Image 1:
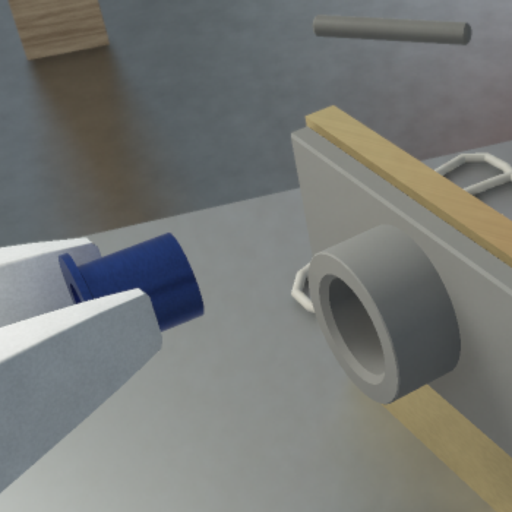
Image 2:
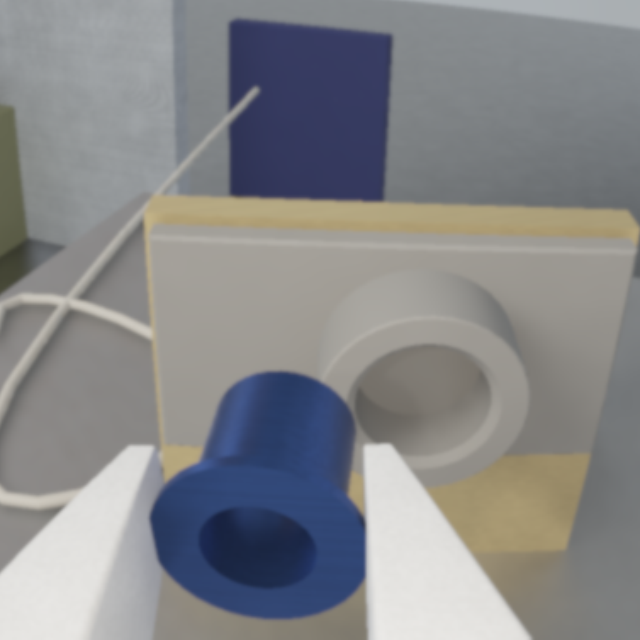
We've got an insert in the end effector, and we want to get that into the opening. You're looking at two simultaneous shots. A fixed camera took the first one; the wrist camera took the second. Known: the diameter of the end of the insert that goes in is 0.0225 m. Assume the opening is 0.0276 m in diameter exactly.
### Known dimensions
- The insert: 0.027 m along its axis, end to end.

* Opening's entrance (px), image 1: (351,329)
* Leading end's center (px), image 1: (185,274)
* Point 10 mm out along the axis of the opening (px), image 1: (318,346)
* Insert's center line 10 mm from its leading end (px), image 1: (147,288)
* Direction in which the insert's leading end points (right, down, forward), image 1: [0.86, -0.38, 0.34]
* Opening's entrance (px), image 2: (424,409)
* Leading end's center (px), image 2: (285,428)
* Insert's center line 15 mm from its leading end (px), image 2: (270,492)
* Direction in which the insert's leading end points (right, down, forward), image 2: [0.11, -0.38, 0.92]
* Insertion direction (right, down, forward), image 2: [0.03, -0.38, 0.93]
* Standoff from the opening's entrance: 30.5 mm
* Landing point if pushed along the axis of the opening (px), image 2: (294,327)
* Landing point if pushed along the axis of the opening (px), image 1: (289,228)

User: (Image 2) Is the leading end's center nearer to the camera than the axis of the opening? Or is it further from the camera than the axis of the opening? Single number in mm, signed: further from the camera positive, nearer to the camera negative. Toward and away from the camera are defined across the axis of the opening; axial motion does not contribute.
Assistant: -20.3

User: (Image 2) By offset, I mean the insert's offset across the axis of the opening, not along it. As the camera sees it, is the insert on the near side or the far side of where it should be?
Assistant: the near side

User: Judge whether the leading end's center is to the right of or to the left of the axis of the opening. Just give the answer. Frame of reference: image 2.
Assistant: Left

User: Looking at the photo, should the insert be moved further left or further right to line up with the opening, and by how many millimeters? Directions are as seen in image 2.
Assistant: Further right, 24.4 mm

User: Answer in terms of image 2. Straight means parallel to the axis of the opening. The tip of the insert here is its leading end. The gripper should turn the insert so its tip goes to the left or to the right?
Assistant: So the tip goes to the left.

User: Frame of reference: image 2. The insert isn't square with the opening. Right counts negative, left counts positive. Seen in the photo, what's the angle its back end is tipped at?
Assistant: 5°

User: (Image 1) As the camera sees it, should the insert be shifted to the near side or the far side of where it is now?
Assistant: the near side

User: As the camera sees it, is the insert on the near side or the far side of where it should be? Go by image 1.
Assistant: the far side
